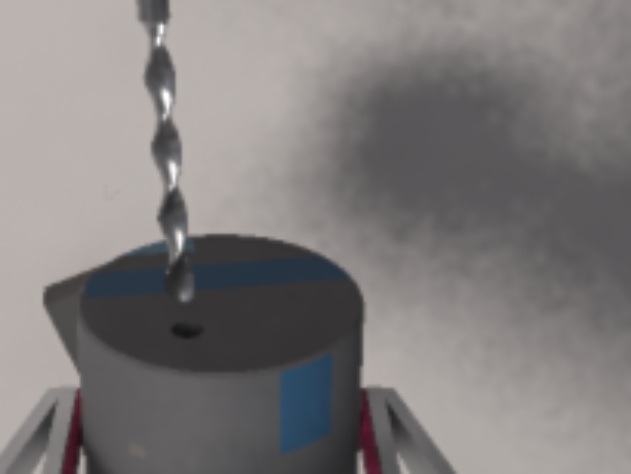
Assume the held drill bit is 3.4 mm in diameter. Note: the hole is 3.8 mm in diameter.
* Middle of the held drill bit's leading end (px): (179, 295)
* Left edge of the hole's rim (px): (170, 330)
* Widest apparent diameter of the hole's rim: 33 px
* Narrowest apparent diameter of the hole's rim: 17 px
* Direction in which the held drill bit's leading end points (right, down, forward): [0.06, 0.91, 0.41]
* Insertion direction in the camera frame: [0.01, 0.94, 0.33]
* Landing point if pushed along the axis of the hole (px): (180, 320)

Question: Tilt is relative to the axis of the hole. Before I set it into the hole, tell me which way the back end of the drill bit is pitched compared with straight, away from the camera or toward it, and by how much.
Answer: Toward the camera by 5°

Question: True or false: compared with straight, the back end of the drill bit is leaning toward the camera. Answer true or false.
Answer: true

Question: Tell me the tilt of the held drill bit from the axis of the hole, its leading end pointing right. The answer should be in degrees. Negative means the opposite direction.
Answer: +3
